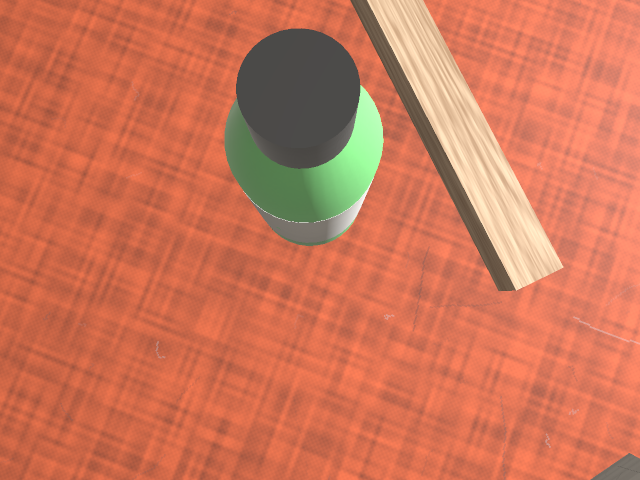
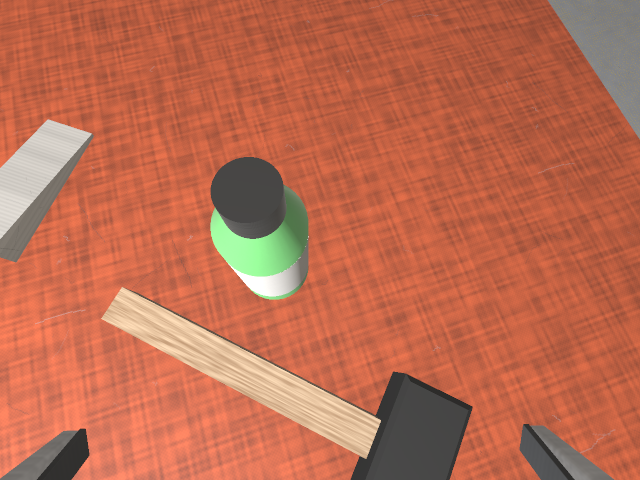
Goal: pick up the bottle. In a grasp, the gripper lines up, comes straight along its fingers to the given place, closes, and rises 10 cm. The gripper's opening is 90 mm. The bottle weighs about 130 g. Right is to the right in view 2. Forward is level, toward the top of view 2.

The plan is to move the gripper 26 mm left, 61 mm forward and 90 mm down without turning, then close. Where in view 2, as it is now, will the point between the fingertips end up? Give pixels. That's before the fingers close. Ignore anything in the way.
[255, 260]

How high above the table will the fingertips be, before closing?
82 mm

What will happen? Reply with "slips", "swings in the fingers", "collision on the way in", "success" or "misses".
slips

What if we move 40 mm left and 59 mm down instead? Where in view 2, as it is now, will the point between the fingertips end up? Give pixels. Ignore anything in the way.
[197, 404]

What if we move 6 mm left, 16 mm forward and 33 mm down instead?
[290, 357]

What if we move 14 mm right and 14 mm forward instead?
[371, 370]

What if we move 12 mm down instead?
[308, 428]
